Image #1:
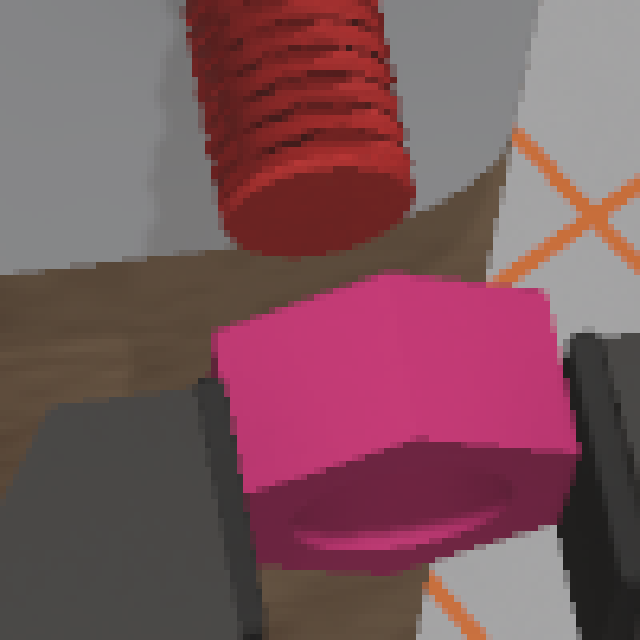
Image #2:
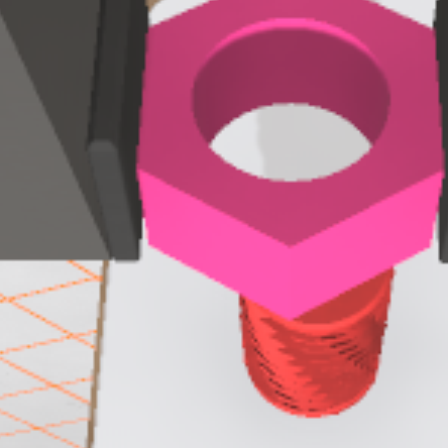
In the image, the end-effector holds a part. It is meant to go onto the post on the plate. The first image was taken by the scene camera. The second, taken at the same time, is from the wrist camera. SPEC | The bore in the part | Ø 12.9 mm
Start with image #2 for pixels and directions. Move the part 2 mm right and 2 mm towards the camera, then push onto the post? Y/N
No. Swing the part's rear end 3° towards the camera, pivoting on its leading end. Then make that move, and slide it straight on.
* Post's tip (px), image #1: (319, 213)
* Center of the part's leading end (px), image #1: (373, 346)
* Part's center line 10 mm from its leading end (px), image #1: (401, 507)
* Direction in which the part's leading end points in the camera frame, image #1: [-0.13, -0.90, 0.42]
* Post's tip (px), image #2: (316, 255)
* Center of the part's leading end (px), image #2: (290, 178)
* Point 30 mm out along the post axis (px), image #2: (325, 29)
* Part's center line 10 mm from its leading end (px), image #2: (291, 97)
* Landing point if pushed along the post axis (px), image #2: (290, 228)
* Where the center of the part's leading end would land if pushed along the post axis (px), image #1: (350, 227)
